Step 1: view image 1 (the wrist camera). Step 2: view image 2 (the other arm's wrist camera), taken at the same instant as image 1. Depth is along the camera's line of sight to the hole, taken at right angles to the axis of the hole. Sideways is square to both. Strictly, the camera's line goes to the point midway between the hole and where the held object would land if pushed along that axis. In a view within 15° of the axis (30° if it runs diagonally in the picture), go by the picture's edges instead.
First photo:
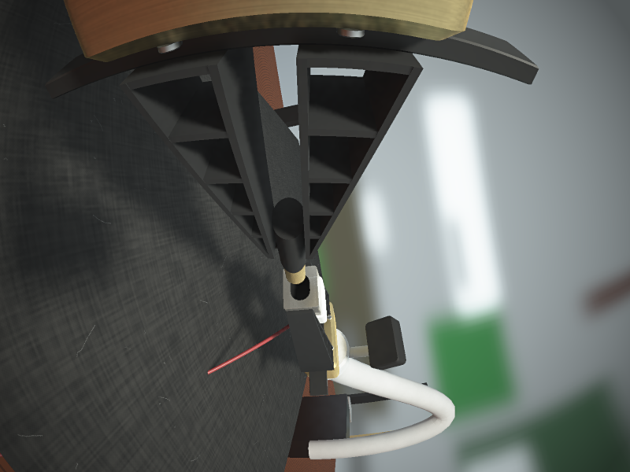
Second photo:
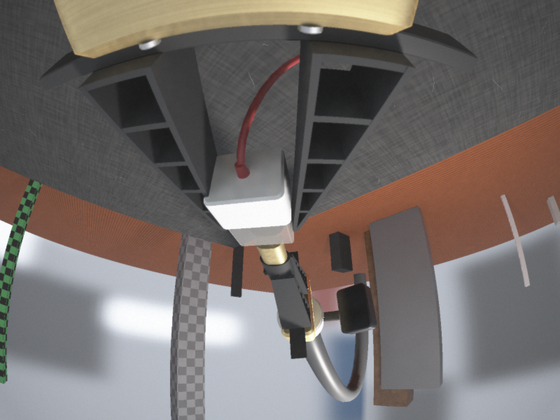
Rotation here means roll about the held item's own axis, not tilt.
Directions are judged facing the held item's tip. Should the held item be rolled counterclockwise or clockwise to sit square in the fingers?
counterclockwise
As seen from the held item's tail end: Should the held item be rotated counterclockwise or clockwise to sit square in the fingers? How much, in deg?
4° clockwise
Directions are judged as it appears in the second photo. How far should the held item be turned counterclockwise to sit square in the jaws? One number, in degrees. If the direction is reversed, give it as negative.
4
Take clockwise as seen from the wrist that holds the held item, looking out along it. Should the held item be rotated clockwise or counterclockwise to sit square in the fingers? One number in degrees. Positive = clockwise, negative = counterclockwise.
4
